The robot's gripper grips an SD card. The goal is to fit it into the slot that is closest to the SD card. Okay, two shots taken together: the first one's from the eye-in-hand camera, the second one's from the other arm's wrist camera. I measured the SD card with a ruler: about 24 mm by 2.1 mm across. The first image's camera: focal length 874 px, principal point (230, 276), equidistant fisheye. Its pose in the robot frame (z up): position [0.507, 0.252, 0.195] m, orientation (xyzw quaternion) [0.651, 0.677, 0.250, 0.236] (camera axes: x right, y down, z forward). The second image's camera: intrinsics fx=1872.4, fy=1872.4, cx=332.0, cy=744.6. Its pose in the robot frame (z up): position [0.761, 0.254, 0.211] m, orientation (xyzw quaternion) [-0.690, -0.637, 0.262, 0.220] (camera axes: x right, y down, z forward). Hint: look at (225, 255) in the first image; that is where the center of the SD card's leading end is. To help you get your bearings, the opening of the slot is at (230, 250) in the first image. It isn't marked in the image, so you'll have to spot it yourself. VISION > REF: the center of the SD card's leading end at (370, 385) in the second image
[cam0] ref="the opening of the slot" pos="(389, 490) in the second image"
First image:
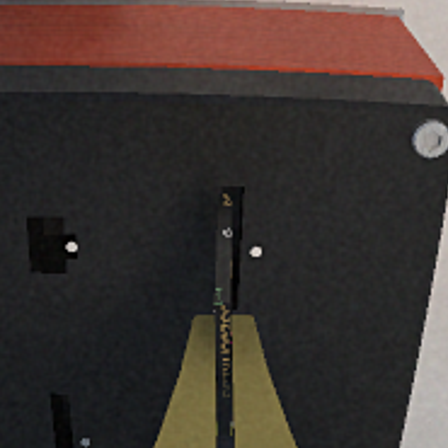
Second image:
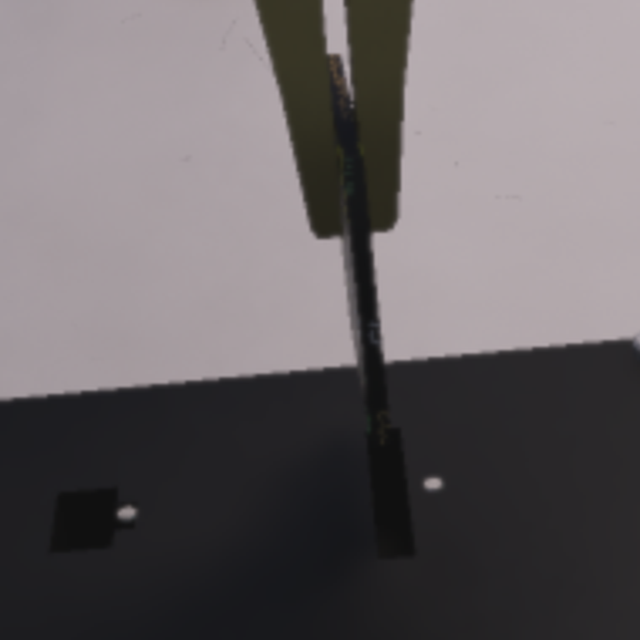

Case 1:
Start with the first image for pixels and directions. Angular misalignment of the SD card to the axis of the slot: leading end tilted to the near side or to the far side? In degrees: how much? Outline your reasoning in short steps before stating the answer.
Leading end at (225, 255)
30 mm back along its center line: (223, 365)
If it were straight, that would be at (227, 360)
The difference has a component of 5.0 px to the far side
At about 5.63 px/mm, that's 5.0 / 5.63 = 0.9 mm
Its back end leans asin(0.9 / 30) = 2° that way, so its leading end points to the near side
Final answer: near side, 2°

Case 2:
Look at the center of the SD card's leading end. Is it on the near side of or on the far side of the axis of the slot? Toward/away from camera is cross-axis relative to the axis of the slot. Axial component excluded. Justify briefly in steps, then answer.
The first image: leading end at (225, 255), slot at (230, 250)
The second image: leading end at (370, 385), slot at (389, 490)
Let g be the gap along the axis, d the offset away from the first image's camera, and s the offset to the right in the first image
s ≈ -0.8 mm
In the first image it looks 0.9 mm out along the axis: 0.49 g + 0.87 d = 0.9
In the second image it looks 11.5 mm out along the axis: 0.84 g - 0.55 d + 0.04 s = 11.5
Solving: g = 10.5 mm, d = -4.9 mm
Final answer: near side

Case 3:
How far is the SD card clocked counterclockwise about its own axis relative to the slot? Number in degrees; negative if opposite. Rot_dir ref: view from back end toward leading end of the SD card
3

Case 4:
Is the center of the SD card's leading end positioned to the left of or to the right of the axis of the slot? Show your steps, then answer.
Leading end at (225, 255), slot at (230, 250)
Gap along the axis ≈ 10.6 mm
Pushed straight in, it lands at (225, 226)
Its miss has a component of 4.2 px left
Scale that way ≈ 5.47 px/mm
Offset = 4.2 / 5.47 = 0.8 mm
Final answer: left
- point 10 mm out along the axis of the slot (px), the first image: (230, 278)
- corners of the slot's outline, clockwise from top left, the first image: (221, 186), (244, 186), (237, 309), (216, 309)
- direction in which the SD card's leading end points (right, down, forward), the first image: [0.01, -0.54, 0.84]
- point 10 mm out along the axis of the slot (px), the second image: (383, 411)
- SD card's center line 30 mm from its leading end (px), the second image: (342, 121)
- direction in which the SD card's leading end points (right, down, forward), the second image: [0.11, 0.73, 0.67]
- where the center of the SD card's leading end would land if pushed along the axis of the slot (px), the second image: (377, 467)
